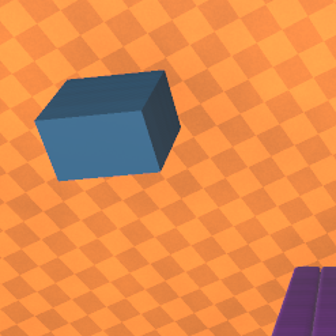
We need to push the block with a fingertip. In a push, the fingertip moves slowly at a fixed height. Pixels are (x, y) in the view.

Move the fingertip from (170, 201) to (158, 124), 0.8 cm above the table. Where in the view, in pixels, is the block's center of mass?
(112, 124)

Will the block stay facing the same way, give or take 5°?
No
